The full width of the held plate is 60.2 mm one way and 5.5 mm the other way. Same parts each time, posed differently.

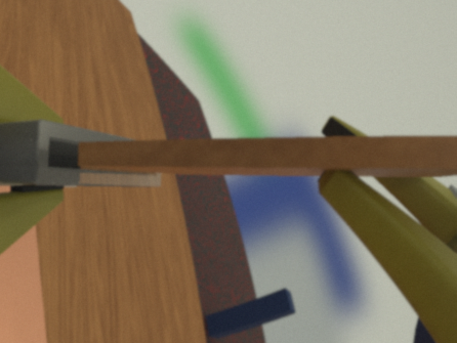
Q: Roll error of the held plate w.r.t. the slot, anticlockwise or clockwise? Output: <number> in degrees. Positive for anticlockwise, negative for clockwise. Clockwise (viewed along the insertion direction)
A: 0
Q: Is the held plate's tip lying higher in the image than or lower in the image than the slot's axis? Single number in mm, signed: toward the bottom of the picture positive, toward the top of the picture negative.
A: 0.2
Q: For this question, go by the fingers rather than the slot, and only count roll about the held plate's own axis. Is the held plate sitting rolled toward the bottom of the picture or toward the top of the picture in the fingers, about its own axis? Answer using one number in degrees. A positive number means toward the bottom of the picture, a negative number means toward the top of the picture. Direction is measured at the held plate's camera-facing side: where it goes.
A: -19
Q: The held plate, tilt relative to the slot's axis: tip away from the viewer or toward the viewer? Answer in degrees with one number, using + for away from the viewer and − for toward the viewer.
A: 0
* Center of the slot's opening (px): (114, 160)

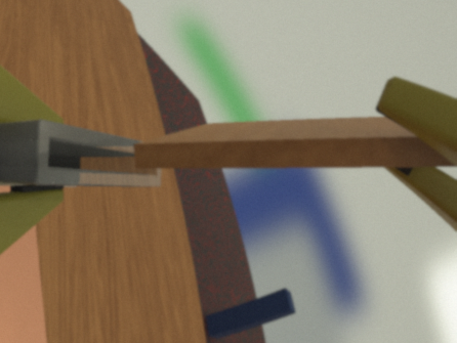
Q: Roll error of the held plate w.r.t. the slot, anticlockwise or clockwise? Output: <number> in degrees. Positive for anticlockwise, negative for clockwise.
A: 13
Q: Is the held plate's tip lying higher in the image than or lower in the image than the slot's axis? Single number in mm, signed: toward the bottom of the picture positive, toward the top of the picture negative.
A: -5.7
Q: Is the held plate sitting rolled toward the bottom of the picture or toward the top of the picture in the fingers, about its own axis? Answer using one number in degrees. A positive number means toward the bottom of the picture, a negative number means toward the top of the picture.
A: 13
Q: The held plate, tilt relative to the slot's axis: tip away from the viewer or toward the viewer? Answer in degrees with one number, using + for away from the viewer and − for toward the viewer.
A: -1
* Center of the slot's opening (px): (114, 160)

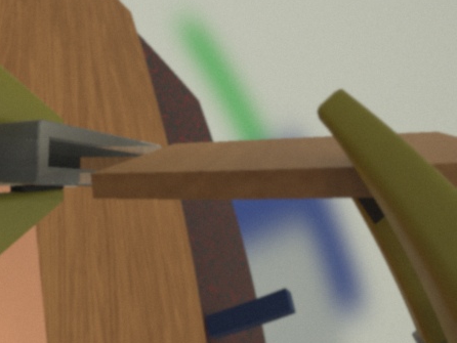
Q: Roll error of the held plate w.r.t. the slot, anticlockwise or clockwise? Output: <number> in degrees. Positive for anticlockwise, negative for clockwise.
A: 12
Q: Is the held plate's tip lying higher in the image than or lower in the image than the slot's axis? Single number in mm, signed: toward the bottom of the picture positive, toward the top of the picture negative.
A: 1.2
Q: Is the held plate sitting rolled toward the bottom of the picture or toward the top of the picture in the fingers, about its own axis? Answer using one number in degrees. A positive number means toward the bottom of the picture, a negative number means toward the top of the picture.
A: 20
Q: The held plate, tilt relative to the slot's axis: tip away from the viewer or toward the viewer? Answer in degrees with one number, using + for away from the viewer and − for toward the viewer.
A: -4
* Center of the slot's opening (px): (114, 160)

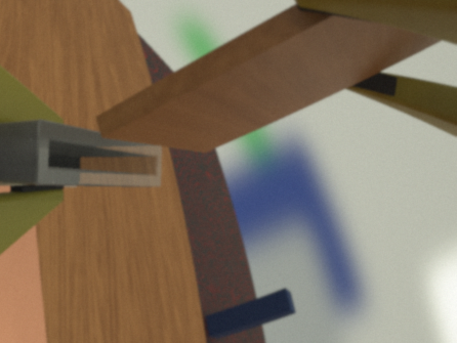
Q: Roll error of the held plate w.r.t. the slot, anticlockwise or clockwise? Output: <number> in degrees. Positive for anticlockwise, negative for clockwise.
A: 0
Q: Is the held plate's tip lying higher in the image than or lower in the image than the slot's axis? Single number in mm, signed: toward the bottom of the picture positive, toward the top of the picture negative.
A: -6.5
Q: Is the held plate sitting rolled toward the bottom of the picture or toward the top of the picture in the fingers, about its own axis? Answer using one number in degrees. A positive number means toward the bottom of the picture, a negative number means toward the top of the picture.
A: 0
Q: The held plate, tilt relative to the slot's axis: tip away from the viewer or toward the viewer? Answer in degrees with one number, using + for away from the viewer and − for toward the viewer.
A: 4
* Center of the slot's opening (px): (114, 160)

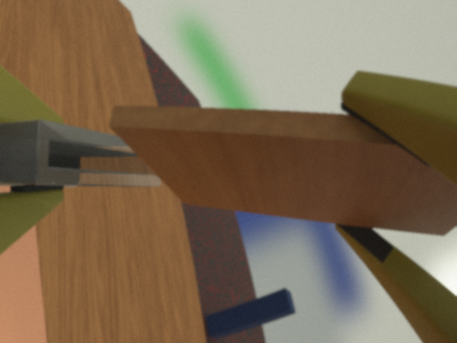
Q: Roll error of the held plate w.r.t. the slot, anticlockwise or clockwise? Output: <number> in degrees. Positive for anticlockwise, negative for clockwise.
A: -19
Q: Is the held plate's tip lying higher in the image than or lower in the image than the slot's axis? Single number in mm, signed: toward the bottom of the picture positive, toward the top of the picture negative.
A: 1.1
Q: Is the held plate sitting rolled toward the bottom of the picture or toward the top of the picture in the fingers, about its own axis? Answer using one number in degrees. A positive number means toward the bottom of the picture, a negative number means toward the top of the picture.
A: 6
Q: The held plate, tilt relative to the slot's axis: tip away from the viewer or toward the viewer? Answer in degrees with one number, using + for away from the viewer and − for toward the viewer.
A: -1
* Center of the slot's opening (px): (114, 160)

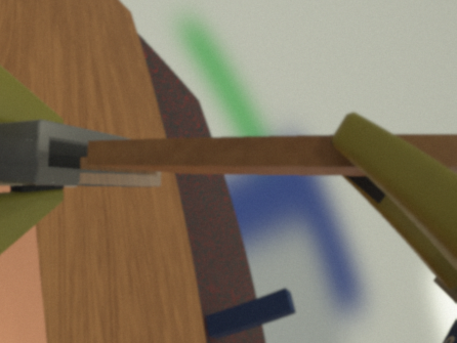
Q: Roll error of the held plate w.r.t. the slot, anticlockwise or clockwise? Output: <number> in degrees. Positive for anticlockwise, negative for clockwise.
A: 0
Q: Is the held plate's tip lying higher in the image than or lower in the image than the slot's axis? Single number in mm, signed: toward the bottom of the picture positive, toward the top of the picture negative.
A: 0.0
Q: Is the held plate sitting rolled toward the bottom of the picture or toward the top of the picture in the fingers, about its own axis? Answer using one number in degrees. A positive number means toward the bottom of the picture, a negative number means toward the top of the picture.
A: 0
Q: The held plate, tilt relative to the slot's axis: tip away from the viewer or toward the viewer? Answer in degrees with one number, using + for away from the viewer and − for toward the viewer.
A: 0
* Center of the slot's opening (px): (114, 160)

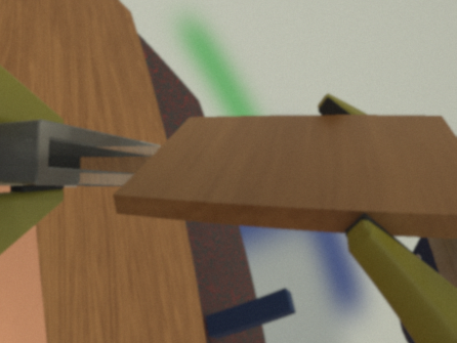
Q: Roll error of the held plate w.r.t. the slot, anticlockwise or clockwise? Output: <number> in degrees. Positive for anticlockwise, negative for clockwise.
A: 28
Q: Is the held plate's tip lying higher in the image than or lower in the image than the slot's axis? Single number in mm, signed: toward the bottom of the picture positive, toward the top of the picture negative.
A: -1.2
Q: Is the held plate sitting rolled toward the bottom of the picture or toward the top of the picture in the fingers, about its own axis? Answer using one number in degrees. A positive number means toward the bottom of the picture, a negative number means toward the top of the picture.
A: -5
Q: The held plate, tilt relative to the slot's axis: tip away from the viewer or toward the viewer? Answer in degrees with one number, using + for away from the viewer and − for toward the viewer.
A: 0
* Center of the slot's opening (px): (114, 160)

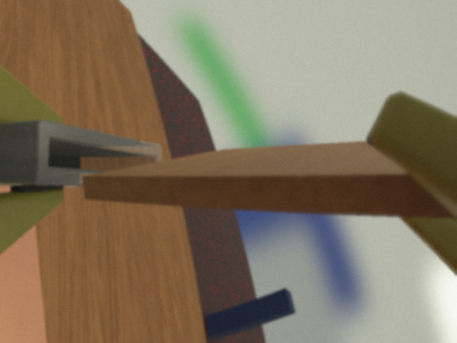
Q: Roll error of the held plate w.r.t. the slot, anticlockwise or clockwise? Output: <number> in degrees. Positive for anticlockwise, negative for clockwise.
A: 10
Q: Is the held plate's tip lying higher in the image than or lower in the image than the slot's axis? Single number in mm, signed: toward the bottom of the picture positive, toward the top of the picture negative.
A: 2.6
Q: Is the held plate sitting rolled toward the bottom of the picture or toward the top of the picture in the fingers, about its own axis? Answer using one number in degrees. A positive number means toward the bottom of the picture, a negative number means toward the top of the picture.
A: 10
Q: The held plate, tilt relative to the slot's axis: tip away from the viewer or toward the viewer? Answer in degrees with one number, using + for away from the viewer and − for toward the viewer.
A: 18
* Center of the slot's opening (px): (114, 160)
